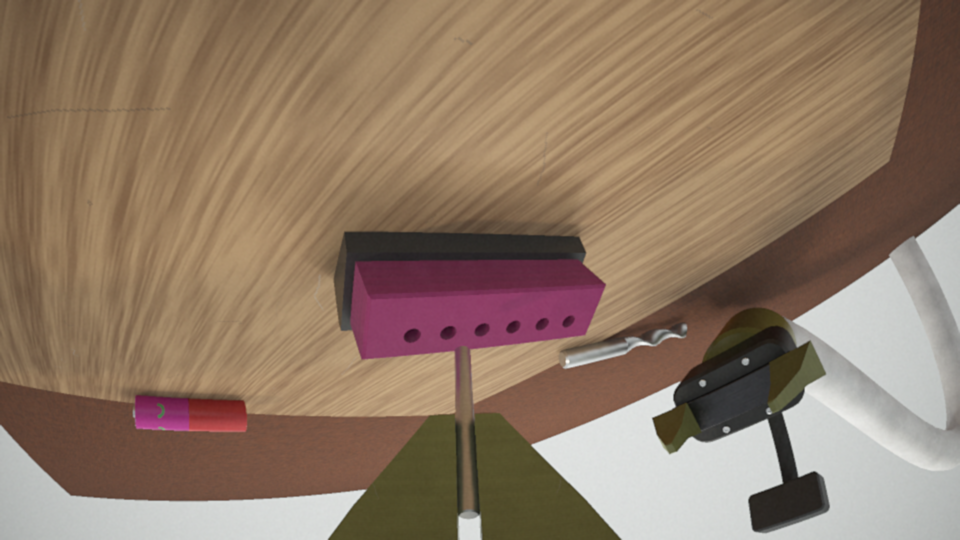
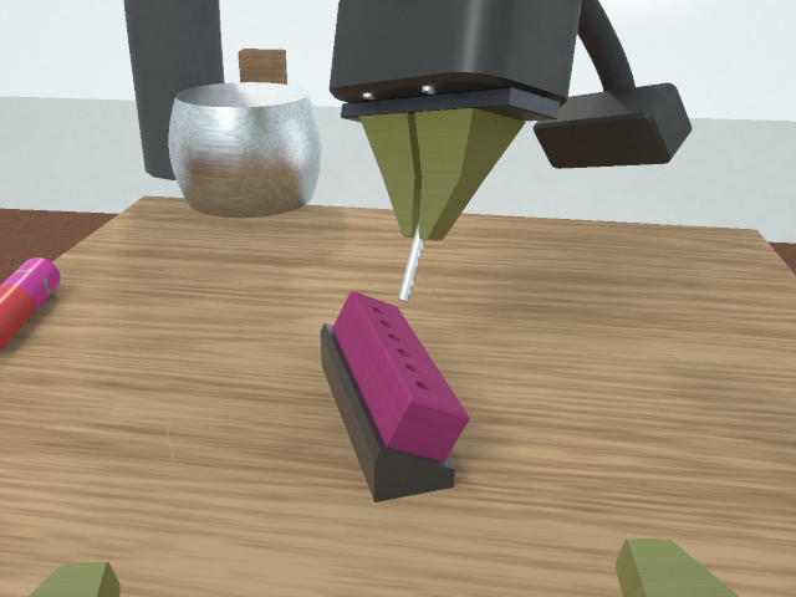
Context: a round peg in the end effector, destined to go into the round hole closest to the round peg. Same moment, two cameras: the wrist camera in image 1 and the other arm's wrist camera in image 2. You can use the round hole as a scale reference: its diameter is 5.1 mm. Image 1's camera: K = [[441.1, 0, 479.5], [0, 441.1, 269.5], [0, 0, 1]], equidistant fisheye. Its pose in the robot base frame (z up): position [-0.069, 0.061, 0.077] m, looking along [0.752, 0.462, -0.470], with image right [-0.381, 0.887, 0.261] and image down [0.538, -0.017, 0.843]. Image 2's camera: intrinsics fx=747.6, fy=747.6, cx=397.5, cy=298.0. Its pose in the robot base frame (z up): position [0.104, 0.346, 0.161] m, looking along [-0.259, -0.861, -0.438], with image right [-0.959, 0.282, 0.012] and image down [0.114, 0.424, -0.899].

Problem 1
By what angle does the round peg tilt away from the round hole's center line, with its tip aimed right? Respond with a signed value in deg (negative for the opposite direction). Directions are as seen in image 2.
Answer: 13.0
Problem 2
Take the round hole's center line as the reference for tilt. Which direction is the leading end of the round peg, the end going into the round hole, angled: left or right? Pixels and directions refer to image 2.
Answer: right
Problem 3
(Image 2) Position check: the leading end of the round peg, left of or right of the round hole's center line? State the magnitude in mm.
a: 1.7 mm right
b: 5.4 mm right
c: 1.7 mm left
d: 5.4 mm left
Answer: a
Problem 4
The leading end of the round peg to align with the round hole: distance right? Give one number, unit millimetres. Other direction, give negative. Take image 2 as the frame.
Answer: -1.7
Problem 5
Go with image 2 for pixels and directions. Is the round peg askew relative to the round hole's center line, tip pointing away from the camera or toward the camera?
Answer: toward
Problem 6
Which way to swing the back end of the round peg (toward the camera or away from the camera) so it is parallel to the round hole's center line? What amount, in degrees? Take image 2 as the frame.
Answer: 16.5° toward
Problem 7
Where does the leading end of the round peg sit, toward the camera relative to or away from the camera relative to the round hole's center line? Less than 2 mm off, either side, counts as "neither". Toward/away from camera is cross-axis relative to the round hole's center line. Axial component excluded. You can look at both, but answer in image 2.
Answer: neither
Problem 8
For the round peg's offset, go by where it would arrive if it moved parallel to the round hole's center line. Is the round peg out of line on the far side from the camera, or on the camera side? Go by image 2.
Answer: On the far side from the camera, 1.3 mm.
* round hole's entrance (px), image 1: (448, 332)
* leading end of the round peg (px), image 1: (462, 350)
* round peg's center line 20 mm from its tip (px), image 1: (464, 409)
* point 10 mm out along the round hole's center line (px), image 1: (461, 355)
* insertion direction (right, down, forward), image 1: [-0.41, -0.51, 0.76]
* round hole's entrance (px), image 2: (386, 324)
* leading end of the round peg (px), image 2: (403, 301)
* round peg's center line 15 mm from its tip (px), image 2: (413, 261)
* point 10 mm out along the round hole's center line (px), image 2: (398, 300)
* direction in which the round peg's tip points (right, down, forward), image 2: [-0.25, 0.97, -0.01]
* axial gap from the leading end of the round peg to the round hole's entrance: 10.5 mm
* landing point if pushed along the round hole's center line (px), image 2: (390, 325)
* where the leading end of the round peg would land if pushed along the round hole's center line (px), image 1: (448, 327)
